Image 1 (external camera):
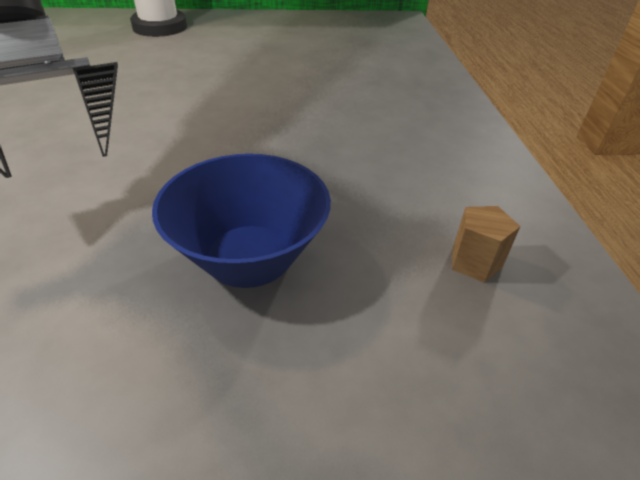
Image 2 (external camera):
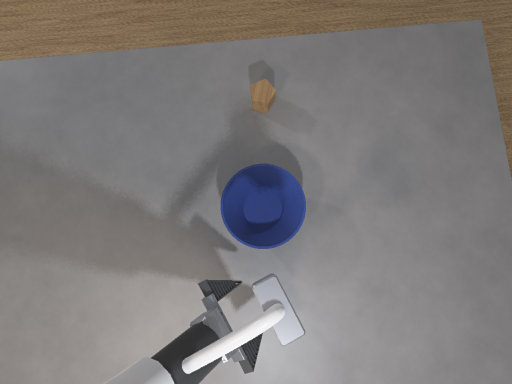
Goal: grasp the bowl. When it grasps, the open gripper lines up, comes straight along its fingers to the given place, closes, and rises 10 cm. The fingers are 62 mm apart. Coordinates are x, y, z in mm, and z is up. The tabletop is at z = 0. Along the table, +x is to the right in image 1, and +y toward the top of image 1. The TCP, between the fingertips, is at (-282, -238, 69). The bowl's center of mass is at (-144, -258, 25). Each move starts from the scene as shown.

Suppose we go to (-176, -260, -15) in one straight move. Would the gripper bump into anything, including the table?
Yes.

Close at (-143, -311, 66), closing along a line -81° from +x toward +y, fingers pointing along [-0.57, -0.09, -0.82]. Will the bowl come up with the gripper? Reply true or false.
false

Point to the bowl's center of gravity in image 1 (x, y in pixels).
(246, 232)
